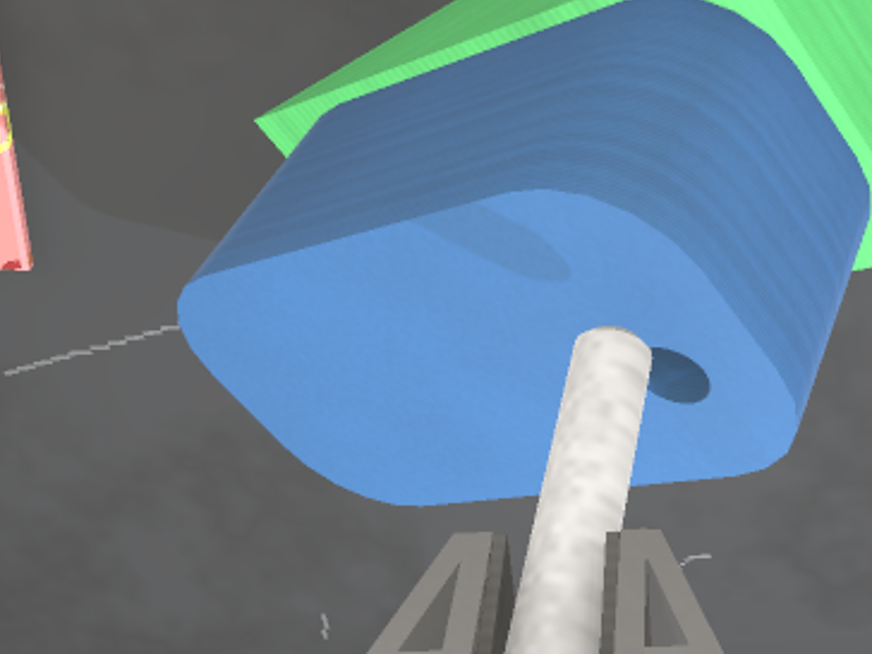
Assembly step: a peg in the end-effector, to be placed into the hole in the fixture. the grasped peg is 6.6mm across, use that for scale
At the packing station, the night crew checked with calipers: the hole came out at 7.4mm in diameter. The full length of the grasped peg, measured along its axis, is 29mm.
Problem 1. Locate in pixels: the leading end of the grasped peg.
(615, 341)

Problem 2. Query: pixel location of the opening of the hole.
(670, 376)

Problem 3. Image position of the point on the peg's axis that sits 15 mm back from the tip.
(581, 506)

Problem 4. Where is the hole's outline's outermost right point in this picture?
(708, 393)

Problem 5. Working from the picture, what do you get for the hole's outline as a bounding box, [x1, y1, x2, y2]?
[632, 347, 710, 403]

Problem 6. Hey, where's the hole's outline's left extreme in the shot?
(633, 358)

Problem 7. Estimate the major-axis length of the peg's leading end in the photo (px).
56

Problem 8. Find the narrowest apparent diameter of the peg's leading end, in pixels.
30

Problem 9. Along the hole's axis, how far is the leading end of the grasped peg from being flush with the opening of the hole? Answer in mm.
4.0 mm

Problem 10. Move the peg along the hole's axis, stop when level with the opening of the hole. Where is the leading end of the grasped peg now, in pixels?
(632, 306)

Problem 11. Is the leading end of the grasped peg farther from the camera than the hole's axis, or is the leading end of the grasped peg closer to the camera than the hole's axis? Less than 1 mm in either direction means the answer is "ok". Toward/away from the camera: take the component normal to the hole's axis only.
Closer

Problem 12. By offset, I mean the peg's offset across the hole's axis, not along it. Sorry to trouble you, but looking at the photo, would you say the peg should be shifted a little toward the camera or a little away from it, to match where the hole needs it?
away

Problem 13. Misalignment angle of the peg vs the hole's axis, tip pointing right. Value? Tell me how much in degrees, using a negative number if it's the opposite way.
-12

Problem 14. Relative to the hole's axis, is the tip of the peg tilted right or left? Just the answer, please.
Left

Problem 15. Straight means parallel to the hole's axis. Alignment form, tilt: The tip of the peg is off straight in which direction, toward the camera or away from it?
The tip is off straight by 3° toward the camera.
